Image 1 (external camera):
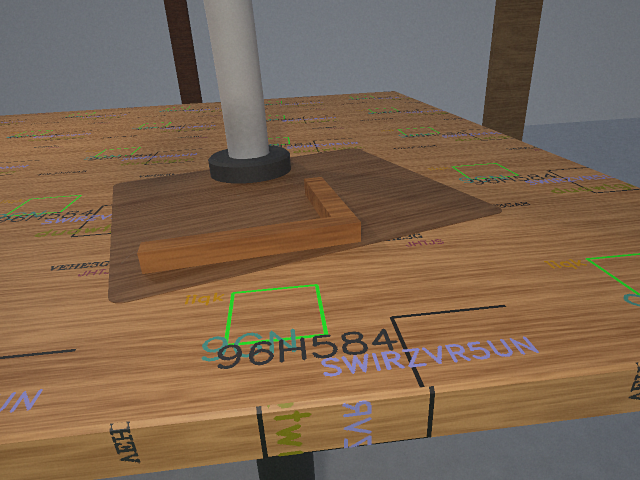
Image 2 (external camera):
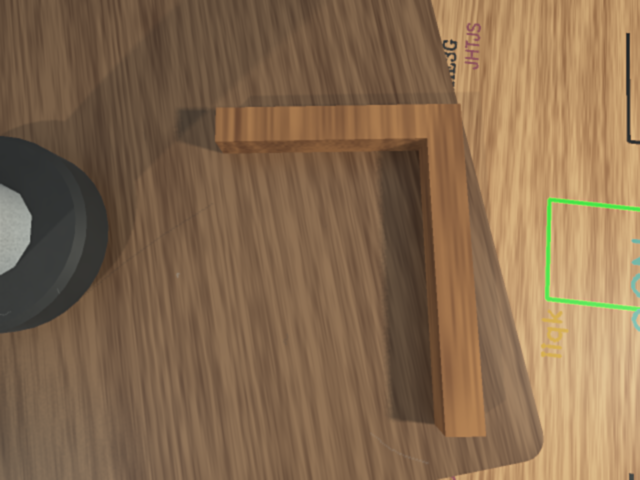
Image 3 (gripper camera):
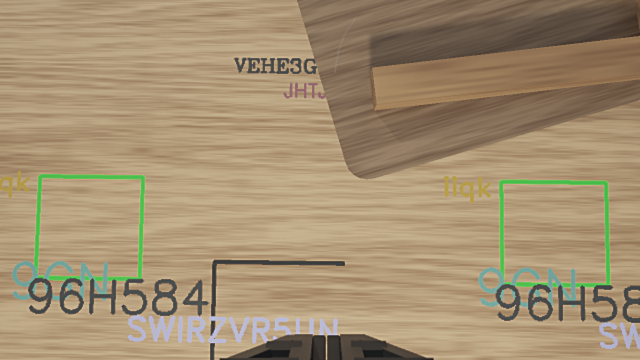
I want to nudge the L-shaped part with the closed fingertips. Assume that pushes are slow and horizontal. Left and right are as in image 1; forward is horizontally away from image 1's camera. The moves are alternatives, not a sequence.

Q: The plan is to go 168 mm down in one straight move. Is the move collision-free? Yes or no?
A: No

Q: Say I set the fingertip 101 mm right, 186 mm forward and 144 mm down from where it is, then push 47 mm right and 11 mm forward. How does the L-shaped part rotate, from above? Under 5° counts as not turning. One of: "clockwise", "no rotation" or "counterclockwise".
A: clockwise

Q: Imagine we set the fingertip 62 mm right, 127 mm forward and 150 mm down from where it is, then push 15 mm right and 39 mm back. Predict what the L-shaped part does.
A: It slides, and turns counterclockwise by about 20° (seen from above).
